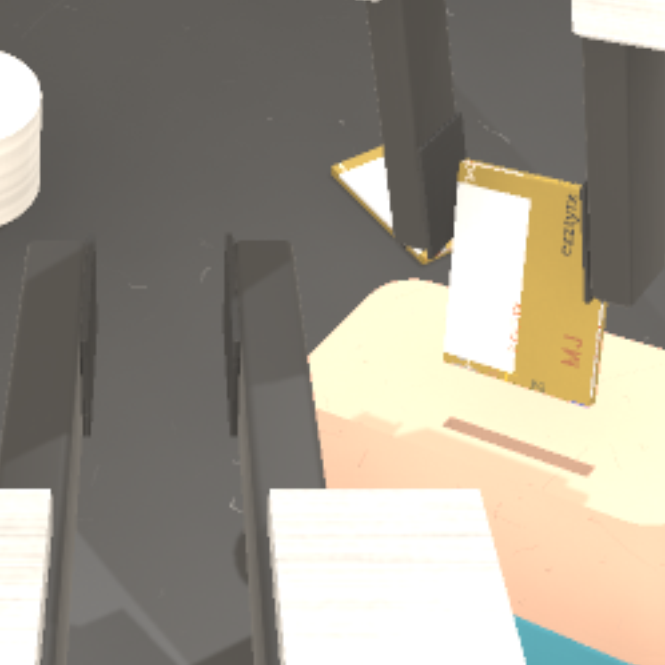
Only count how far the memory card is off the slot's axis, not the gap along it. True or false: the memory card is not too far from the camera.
False
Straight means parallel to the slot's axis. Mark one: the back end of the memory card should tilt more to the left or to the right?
left
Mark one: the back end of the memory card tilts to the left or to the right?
right
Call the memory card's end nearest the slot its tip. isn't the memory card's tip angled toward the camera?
yes
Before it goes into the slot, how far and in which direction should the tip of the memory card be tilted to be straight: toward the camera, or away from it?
15° away from the camera
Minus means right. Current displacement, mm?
-0.7 mm
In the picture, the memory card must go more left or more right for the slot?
More left
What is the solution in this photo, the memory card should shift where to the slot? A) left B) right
A
